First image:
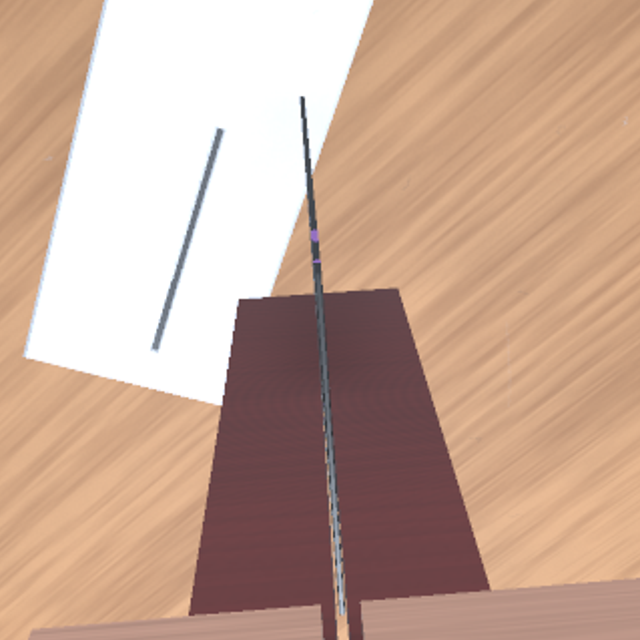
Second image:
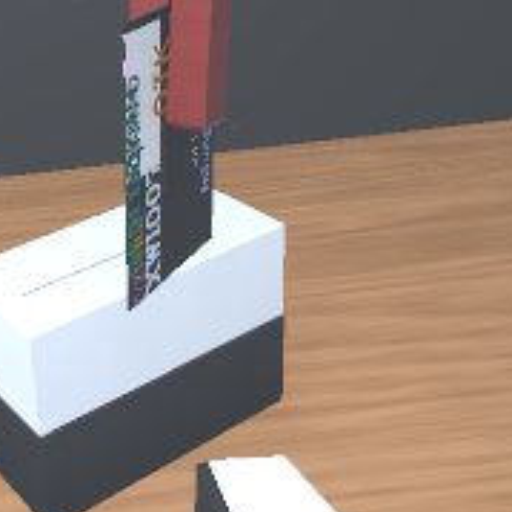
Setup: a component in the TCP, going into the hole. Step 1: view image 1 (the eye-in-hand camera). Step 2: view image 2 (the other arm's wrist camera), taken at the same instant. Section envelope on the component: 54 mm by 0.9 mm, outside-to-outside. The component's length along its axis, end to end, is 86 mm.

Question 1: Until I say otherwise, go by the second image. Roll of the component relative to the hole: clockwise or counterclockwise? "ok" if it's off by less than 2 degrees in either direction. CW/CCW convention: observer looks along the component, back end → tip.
Counterclockwise
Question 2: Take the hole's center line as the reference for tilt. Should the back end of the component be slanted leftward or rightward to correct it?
It should be slanted leftward.
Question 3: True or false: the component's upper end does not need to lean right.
true
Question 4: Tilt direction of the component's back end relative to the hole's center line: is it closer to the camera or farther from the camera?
Farther
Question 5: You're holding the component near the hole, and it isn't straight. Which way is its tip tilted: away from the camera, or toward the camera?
toward
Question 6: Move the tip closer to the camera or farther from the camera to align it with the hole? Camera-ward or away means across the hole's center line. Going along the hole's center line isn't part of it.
Farther
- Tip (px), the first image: [311, 223]
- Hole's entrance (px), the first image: [185, 246]
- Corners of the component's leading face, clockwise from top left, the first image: [300, 103], [304, 102], [321, 331], [317, 331]
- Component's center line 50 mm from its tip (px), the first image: [320, 333]
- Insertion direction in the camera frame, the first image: [-0.07, -0.48, 0.87]
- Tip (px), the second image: [172, 272]
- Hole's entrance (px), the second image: [93, 264]
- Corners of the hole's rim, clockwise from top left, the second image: [24, 292], [154, 237], [157, 239], [26, 294]
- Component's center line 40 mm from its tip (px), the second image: [172, 154]
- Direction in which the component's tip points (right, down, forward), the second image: [0.05, 0.92, 0.38]
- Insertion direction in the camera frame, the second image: [0.08, 0.91, 0.41]
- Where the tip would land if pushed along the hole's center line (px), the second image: [172, 278]
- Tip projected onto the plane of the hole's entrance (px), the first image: [311, 218]
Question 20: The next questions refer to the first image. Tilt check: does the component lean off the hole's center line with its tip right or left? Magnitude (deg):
0 degrees
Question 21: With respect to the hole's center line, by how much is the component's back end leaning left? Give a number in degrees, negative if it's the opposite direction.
0
